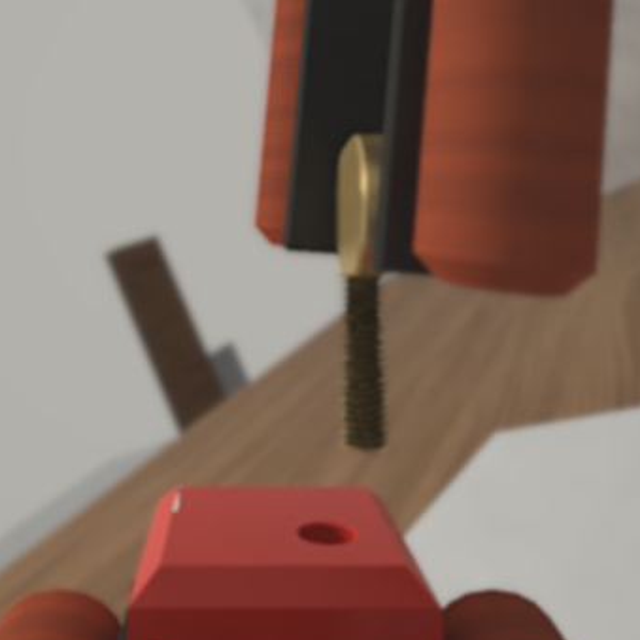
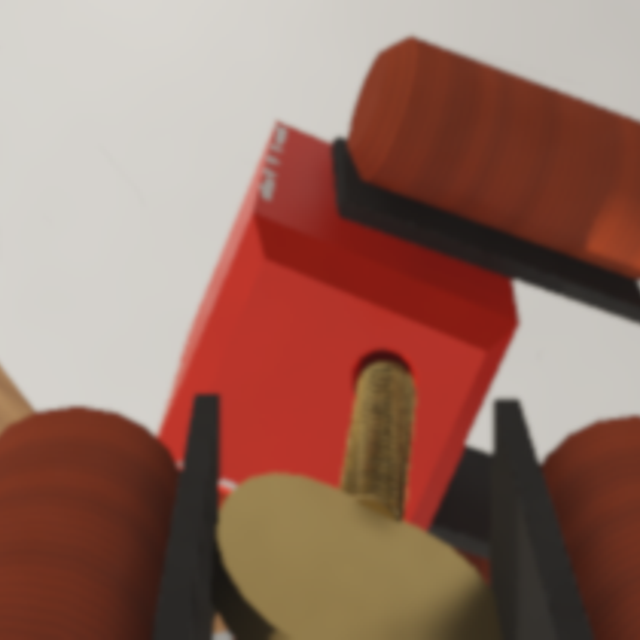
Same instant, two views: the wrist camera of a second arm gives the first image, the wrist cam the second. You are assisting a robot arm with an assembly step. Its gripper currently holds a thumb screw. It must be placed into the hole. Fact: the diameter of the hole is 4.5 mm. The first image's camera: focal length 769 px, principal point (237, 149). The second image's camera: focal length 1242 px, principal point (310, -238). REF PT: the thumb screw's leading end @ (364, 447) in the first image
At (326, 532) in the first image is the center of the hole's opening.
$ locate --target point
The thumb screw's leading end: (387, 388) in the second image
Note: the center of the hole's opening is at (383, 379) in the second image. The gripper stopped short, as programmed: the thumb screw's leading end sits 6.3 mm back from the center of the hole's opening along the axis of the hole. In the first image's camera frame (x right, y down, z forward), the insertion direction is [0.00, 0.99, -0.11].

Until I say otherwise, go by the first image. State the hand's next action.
Tilt the thumb screw's tail end 4° toward the camera, pivoting on its leading end. Move the thumb screw 3.1 mm left and 1.4 mm toward the camera. Then push it straight in.
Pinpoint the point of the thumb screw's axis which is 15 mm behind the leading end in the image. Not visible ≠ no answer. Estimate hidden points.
(361, 262)
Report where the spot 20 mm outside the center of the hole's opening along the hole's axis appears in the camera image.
(323, 277)
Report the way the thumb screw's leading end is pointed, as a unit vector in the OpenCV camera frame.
[-0.02, 0.98, -0.19]
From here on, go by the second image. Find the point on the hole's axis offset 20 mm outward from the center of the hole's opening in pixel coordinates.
(377, 591)
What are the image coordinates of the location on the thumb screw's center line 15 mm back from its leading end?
(366, 540)
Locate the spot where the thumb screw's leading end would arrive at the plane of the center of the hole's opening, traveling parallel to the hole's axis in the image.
(388, 336)
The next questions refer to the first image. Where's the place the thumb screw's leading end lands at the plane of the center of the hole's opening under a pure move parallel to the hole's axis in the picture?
(365, 528)
